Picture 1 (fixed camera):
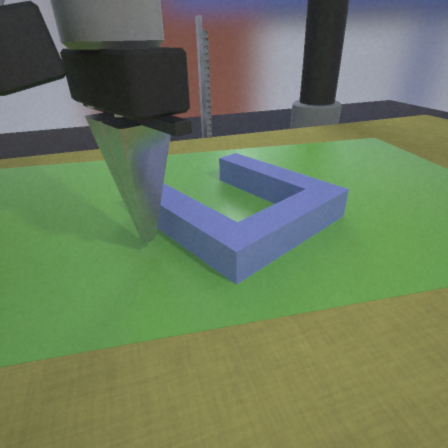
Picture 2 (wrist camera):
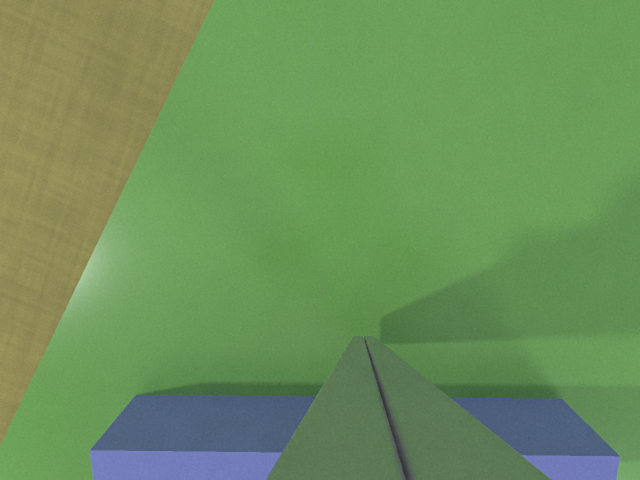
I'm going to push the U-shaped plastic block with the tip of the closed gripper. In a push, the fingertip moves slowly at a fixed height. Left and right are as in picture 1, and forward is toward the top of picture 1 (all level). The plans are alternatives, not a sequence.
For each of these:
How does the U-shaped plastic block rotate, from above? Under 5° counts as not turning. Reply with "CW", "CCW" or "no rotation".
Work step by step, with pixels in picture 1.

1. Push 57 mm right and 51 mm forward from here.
Center of mass: (246, 205)
Path: (148, 240) to (230, 205)
Looking along the push, its line passes 15 mm left of the center of mass.
Pushing on the left turns it clockwise.
Answer: CW

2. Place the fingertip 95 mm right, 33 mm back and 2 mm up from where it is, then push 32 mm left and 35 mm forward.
Center of mass: (246, 205)
Path: (296, 266) to (240, 234)
Looking along the push, its line passes 31 mm left of the center of mass.
Pushing on the left turns it clockwise.
Answer: CW

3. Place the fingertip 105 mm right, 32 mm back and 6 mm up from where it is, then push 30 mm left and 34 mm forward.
Center of mass: (246, 205)
Path: (314, 259) to (256, 229)
Looking along the push, its line passes 23 mm left of the center of mass.
Pushing on the left turns it clockwise.
Answer: CW
